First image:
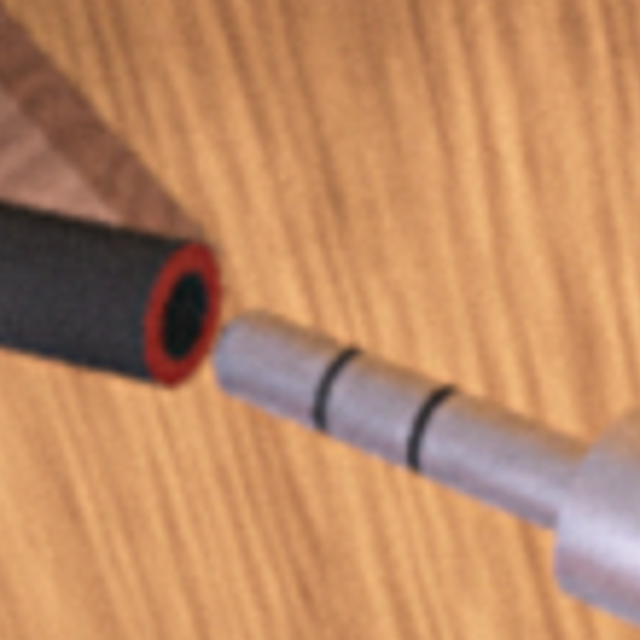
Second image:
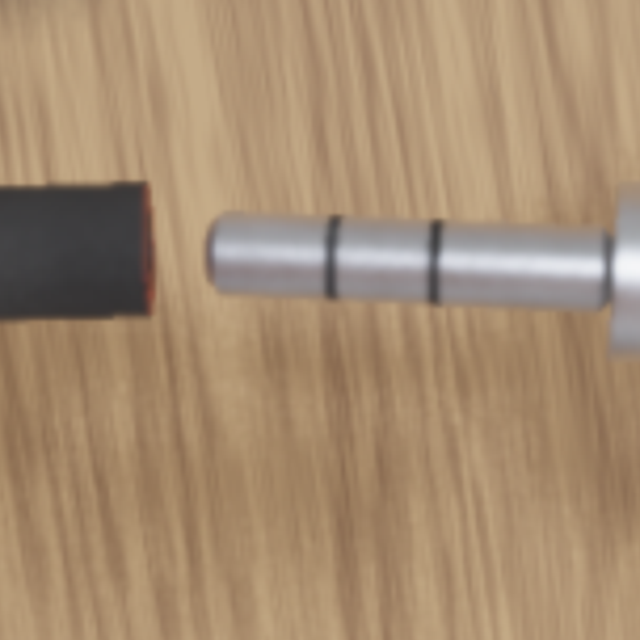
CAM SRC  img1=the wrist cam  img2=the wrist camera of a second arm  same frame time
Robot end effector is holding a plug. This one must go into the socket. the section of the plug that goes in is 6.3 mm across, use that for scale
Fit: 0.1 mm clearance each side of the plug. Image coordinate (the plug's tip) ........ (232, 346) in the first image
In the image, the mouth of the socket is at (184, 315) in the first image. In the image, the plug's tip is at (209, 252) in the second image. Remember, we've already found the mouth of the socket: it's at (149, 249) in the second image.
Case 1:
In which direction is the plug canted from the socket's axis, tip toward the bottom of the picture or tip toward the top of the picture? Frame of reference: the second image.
Up

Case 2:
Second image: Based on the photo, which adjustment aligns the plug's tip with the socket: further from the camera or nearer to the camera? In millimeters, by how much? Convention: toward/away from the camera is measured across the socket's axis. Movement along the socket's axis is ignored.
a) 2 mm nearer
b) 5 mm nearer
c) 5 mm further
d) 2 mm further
d

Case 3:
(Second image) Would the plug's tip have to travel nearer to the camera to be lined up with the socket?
No

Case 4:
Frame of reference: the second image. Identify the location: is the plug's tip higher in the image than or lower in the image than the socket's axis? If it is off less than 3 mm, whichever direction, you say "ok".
ok

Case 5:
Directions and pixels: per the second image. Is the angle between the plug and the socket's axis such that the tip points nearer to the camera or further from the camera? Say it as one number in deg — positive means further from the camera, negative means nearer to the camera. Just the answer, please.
+9

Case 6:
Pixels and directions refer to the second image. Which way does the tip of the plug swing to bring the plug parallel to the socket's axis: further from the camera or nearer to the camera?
Nearer

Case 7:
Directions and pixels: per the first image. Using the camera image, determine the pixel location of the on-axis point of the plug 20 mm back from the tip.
(478, 448)

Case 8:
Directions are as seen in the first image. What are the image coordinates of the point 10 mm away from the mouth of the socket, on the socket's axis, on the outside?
(314, 345)

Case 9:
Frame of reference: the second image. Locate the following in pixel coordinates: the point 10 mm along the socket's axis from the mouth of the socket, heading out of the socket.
(281, 245)

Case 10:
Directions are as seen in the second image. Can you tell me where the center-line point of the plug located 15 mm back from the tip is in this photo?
(409, 261)

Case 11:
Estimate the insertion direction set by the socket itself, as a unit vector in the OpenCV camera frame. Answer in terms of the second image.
[-0.99, 0.02, 0.12]

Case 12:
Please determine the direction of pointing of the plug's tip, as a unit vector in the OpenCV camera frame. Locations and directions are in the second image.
[-0.96, -0.05, 0.27]

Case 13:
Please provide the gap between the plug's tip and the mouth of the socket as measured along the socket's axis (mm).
5

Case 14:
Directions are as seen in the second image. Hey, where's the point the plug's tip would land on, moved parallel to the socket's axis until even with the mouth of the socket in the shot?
(148, 254)

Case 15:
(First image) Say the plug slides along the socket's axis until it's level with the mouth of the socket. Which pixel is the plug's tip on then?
(173, 332)
